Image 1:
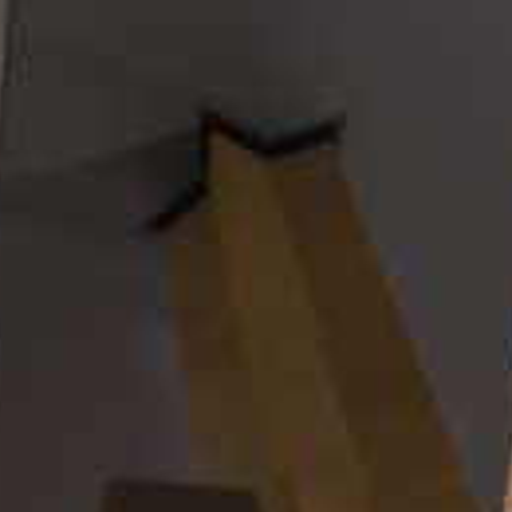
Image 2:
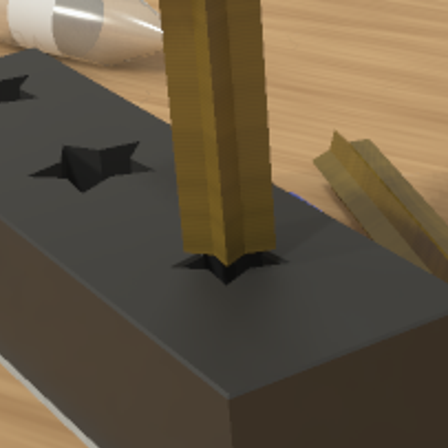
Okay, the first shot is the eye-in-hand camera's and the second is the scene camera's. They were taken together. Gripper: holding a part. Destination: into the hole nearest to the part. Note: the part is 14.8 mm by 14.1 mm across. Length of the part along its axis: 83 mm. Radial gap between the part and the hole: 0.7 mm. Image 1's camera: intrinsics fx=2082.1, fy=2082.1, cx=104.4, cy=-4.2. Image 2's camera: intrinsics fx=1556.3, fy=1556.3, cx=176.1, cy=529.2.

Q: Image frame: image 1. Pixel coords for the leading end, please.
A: (261, 213)
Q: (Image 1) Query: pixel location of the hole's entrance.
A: (259, 206)
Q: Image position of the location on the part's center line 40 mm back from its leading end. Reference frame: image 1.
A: (326, 451)
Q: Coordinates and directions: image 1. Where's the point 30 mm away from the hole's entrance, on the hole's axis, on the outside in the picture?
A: (304, 366)
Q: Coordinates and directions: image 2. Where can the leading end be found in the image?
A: (231, 244)
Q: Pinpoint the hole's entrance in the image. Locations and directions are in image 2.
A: (231, 256)
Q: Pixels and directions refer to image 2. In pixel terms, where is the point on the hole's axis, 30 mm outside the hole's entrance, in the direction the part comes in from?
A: (216, 74)
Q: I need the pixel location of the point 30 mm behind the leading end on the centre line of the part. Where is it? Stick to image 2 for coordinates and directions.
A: (216, 60)
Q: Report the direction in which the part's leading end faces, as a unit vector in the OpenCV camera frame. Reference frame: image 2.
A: [0.09, 0.81, 0.58]
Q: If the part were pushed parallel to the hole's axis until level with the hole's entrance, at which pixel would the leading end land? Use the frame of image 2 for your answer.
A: (232, 256)
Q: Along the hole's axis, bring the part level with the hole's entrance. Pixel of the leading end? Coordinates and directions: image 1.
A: (258, 204)
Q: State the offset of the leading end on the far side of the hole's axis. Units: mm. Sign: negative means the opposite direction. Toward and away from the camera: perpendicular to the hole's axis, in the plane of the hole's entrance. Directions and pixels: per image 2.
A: -0.1
